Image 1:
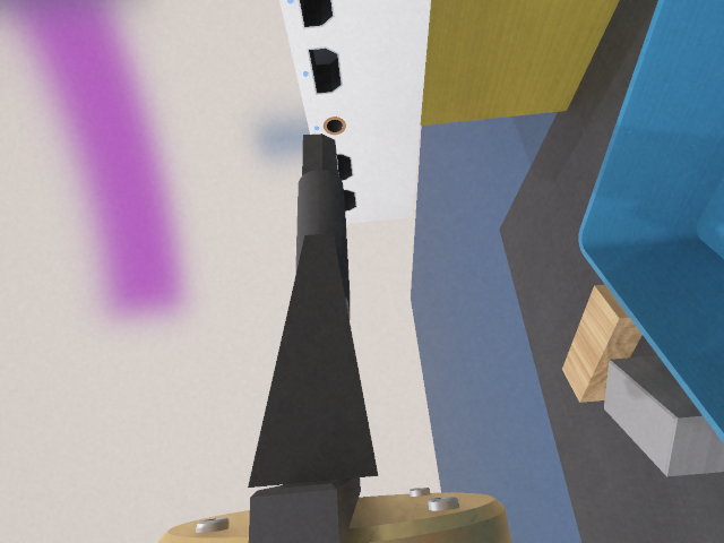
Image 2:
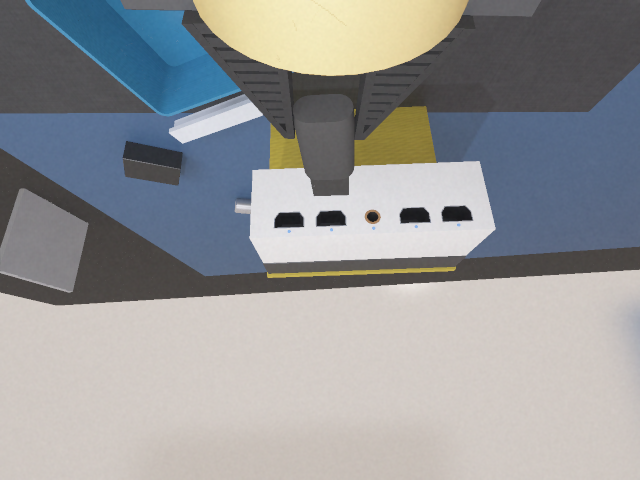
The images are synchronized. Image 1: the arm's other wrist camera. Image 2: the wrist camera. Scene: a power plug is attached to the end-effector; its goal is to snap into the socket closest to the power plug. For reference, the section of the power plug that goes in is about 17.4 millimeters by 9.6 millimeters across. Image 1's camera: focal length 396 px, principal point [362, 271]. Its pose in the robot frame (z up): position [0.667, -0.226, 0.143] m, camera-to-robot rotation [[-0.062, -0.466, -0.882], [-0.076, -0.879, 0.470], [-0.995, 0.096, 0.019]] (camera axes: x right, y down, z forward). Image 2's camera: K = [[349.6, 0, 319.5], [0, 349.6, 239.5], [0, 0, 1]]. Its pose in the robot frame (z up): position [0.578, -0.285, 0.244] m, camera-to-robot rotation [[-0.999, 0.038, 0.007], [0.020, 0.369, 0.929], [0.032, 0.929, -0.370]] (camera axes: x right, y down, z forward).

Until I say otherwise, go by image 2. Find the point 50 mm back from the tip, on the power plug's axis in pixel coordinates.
[324, 119]
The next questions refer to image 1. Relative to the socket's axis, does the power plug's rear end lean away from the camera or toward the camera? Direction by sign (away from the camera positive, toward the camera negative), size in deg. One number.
-4
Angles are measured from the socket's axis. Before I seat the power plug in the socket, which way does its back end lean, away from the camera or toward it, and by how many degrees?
Toward the camera, by 4 degrees.
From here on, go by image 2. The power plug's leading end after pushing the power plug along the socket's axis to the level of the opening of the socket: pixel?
[330, 222]
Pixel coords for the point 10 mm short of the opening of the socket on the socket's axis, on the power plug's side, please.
[331, 211]
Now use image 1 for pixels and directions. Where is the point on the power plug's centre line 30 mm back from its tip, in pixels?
[323, 229]
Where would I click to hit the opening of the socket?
[326, 71]
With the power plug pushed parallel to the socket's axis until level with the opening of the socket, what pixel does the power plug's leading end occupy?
[318, 71]
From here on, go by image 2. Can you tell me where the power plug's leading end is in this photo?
[331, 187]
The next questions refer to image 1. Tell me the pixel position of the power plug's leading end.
[321, 155]
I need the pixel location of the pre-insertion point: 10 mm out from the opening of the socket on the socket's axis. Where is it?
[327, 89]
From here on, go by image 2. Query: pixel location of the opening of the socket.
[330, 218]
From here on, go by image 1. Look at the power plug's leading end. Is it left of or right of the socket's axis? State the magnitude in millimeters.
Left, 2.8 mm
